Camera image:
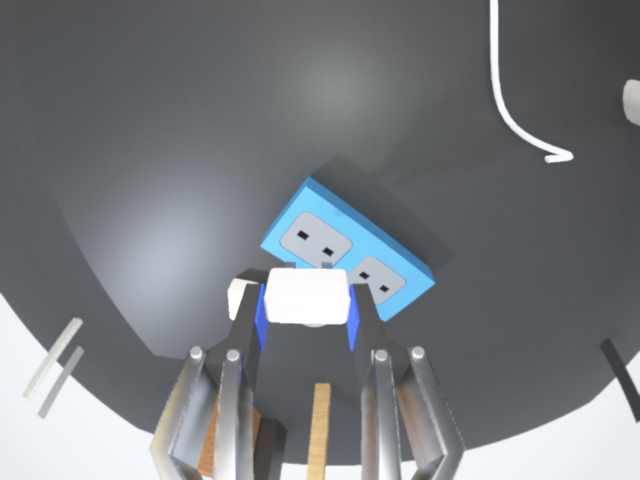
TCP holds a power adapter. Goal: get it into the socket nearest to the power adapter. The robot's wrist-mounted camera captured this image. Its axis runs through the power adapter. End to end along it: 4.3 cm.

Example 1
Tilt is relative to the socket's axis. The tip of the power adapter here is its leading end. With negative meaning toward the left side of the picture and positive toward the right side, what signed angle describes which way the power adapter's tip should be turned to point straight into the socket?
+3°

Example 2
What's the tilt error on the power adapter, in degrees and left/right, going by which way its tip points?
3° left

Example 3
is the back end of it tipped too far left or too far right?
right

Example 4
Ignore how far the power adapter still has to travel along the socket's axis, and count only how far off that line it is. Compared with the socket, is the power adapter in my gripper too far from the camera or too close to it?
It's too close to the camera.

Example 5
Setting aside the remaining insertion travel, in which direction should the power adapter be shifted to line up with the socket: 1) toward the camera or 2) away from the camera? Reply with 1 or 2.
2

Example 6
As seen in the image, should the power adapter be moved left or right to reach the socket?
Right

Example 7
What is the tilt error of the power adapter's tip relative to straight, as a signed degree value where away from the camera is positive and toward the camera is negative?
+5°

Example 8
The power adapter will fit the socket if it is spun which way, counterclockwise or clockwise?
clockwise
